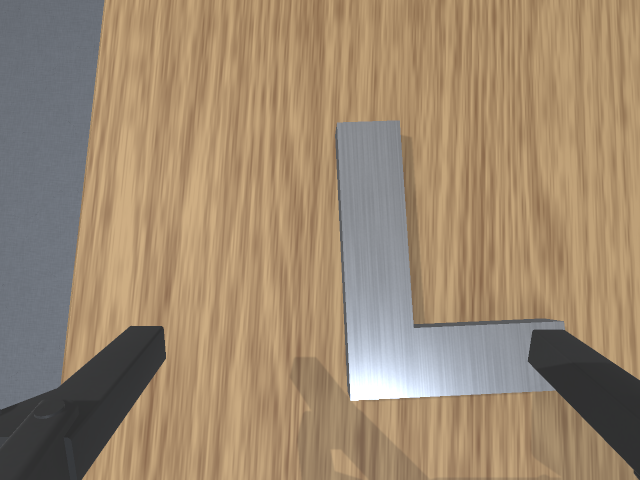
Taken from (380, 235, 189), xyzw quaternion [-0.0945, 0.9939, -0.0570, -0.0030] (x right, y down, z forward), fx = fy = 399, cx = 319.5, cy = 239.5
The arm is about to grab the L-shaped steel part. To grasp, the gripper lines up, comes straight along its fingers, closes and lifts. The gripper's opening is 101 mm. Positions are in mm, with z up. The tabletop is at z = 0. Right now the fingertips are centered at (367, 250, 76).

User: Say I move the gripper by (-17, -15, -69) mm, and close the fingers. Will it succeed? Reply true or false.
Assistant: true

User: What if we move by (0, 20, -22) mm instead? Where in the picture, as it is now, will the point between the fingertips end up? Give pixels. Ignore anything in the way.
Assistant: (331, 396)

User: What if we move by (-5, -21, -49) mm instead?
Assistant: (360, 277)

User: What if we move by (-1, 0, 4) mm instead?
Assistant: (352, 347)

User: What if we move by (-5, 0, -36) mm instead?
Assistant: (353, 333)

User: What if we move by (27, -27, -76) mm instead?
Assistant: (288, 252)

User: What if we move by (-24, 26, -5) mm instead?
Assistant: (414, 450)

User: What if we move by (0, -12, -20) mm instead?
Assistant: (349, 298)
